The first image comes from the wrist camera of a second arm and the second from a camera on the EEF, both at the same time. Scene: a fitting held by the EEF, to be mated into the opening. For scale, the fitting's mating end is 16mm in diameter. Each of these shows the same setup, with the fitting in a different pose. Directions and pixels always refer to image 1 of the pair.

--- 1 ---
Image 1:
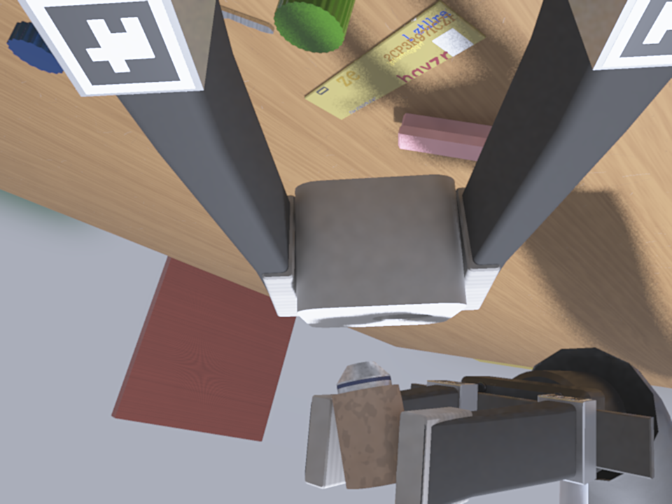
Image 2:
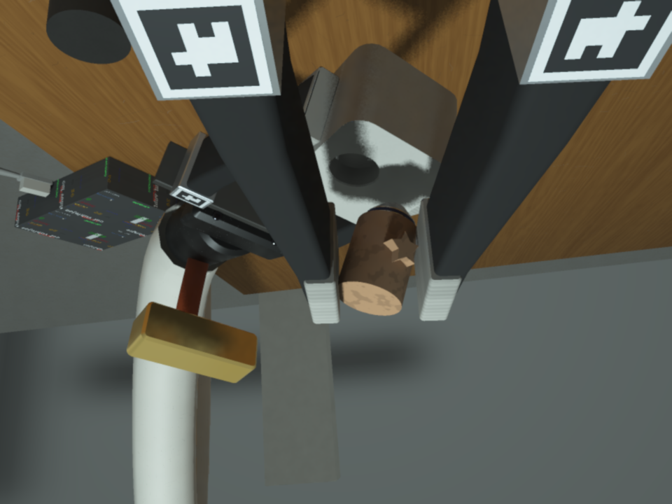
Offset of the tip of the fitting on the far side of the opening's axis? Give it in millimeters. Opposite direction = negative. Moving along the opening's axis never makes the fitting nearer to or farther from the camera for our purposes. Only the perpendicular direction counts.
5.8

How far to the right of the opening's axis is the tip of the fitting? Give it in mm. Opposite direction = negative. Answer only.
-12.9

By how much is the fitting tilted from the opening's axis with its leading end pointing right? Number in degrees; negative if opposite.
-8

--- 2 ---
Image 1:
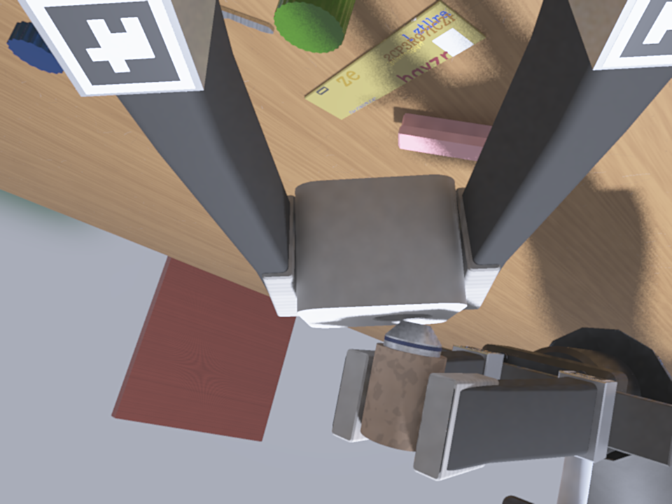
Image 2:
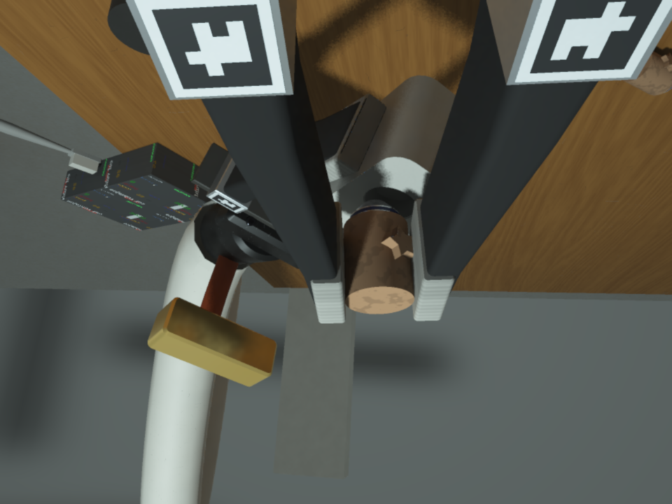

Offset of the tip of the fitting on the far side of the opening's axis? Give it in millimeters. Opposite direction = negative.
-2.5

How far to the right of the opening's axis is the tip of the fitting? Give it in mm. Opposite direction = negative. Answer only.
3.8

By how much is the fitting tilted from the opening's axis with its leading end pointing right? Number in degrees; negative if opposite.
14

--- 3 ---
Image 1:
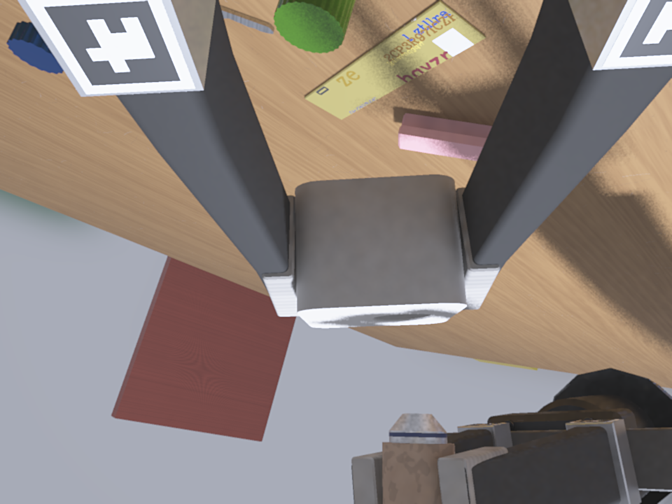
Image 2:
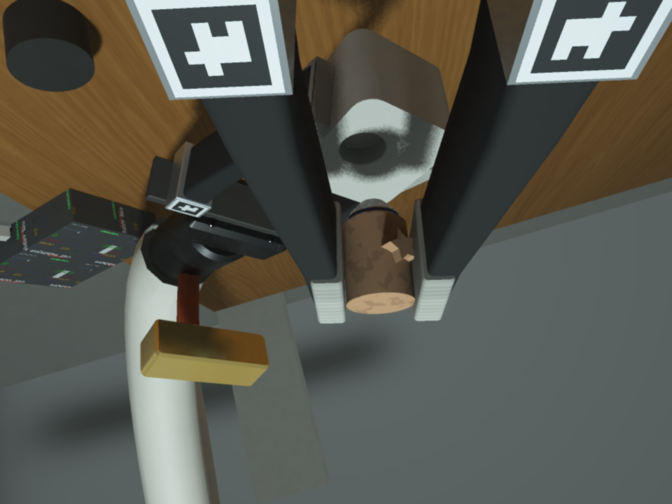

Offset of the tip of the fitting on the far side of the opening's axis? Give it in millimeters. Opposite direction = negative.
4.7

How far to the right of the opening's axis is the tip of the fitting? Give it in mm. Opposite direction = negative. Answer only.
2.3

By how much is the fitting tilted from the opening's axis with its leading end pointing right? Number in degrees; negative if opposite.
2

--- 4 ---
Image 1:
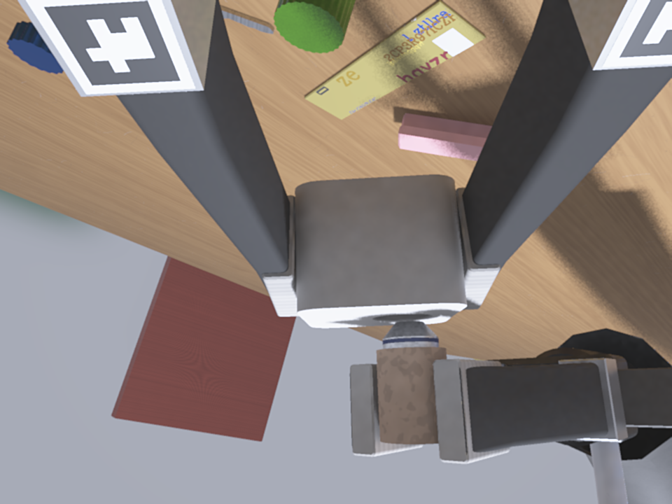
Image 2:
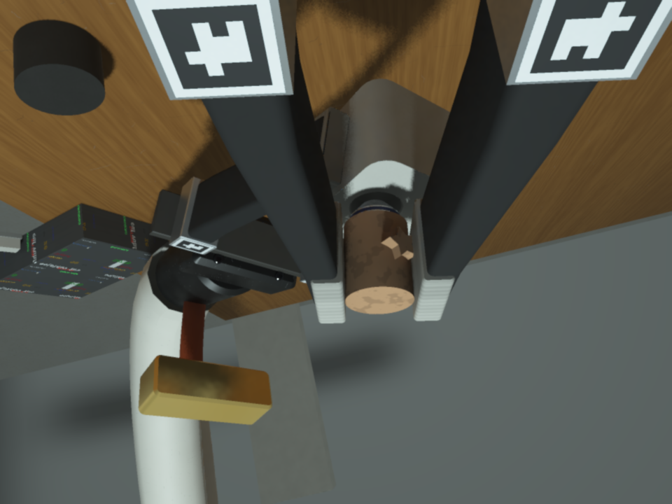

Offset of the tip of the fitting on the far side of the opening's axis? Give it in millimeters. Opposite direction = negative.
1.8

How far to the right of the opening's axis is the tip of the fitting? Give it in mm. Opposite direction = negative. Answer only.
1.9

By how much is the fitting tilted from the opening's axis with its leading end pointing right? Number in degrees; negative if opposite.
1

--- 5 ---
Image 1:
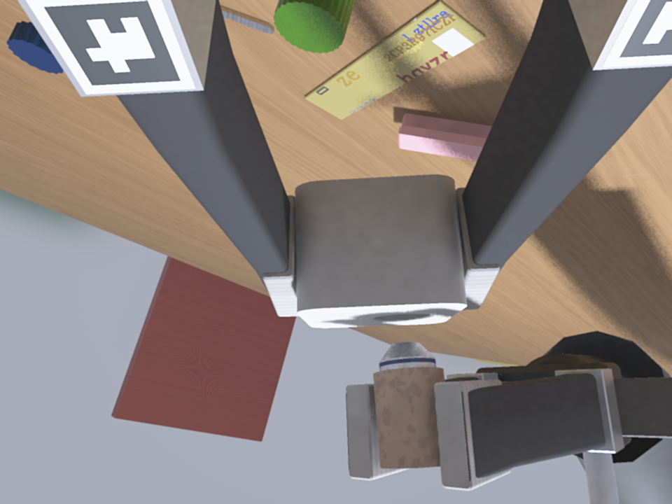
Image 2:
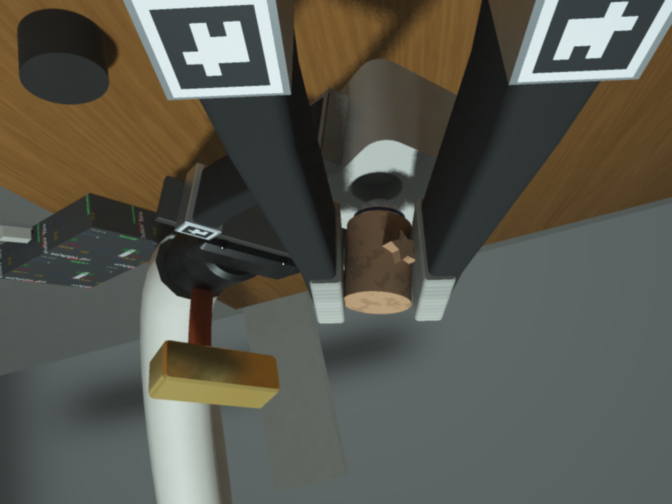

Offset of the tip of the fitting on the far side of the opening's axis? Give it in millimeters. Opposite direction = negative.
1.7

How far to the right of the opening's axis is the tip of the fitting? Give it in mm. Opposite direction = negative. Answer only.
0.3

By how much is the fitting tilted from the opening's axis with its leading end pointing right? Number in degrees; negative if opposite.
-2
